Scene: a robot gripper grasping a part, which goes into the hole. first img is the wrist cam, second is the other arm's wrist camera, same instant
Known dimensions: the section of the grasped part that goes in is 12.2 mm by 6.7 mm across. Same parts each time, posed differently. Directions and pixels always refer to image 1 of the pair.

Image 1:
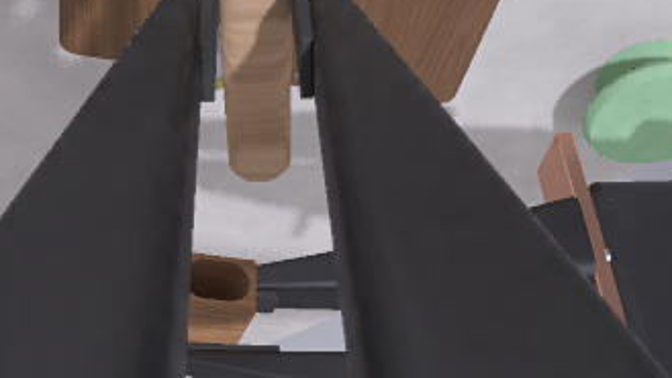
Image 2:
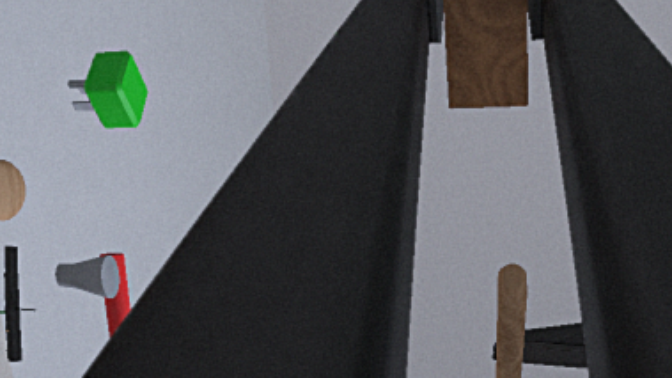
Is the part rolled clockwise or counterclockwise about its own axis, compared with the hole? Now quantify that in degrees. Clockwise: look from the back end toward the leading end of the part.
Counterclockwise, 2°

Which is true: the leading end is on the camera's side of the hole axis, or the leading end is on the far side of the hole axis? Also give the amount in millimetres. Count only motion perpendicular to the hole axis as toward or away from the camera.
Camera's side, 5.0 mm

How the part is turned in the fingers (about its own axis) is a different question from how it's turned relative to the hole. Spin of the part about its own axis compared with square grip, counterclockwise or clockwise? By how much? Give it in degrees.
Counterclockwise, 2°

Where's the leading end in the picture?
x=260, y=173

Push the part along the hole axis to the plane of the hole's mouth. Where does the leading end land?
x=203, y=293

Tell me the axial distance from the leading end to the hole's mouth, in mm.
51.5 mm

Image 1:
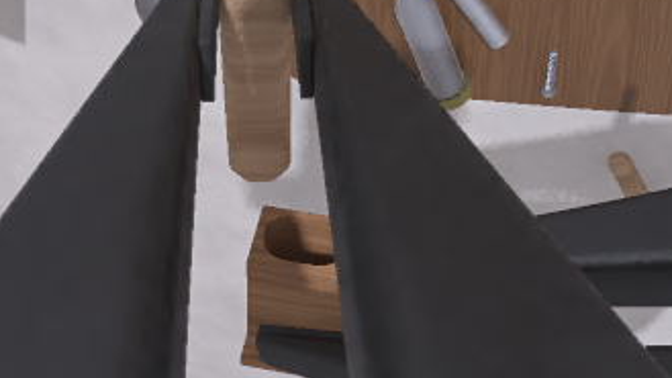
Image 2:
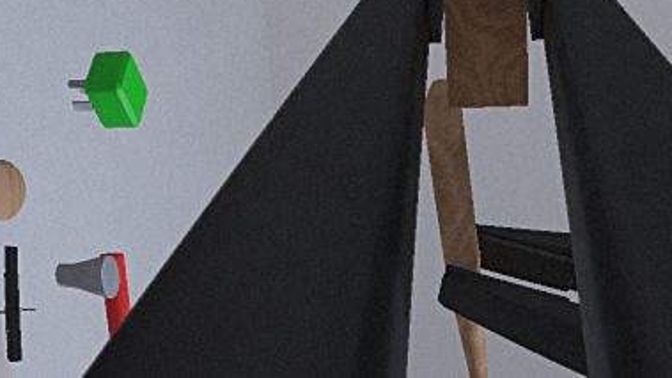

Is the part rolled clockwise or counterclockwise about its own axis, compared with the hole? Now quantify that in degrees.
Counterclockwise, 13°

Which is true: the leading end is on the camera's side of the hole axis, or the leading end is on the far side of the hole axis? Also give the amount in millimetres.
Far side, 12.1 mm

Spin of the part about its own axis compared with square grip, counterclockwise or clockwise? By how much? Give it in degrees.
Clockwise, 1°

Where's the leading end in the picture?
x=260, y=173

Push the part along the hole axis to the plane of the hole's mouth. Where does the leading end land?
x=260, y=192

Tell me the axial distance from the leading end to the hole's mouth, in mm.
5.8 mm

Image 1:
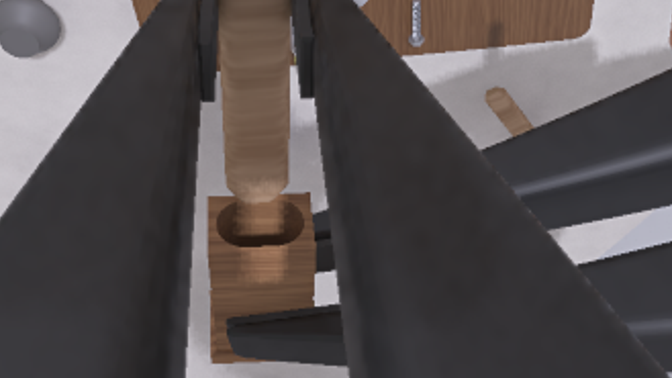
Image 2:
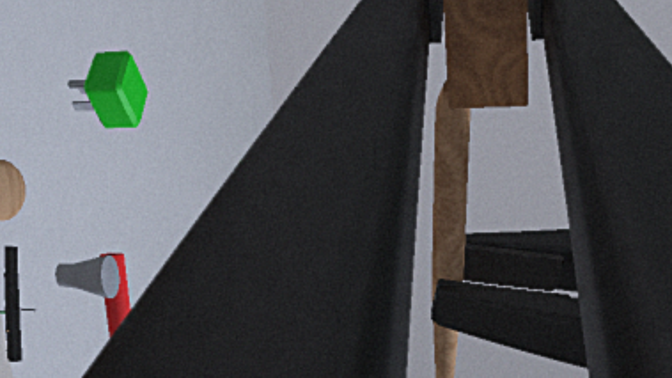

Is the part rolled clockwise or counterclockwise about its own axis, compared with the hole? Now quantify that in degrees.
Counterclockwise, 3°

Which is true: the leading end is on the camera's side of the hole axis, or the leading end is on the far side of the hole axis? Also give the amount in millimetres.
Far side, 6.6 mm

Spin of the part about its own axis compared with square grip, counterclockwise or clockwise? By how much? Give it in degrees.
Counterclockwise, 4°

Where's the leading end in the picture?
x=257, y=195

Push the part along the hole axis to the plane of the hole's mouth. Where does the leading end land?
x=257, y=196

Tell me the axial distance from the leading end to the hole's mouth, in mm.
0.3 mm
